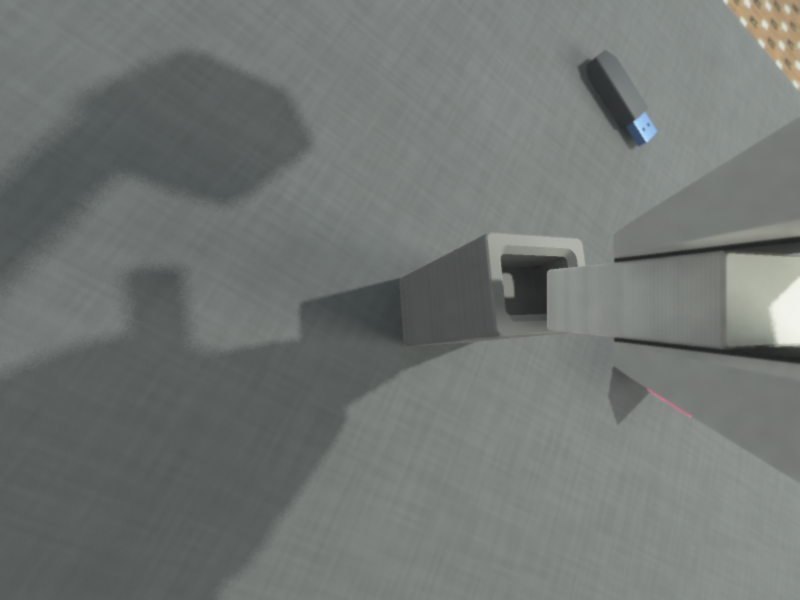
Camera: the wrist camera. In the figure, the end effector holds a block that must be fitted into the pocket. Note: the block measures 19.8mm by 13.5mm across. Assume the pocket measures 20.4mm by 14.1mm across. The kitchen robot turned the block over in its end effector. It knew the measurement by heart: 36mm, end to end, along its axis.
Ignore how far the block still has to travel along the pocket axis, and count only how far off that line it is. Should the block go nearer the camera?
Yes

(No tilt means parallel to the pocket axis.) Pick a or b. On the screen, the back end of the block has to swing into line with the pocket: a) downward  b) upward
b

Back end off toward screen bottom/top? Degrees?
Toward screen bottom, 8°

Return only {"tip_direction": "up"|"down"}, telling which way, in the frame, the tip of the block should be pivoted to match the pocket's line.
{"tip_direction": "down"}

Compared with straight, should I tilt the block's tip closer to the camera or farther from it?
Closer to the camera.

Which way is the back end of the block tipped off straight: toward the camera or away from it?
The back end is tipped toward the camera.

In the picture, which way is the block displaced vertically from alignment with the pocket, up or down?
Down
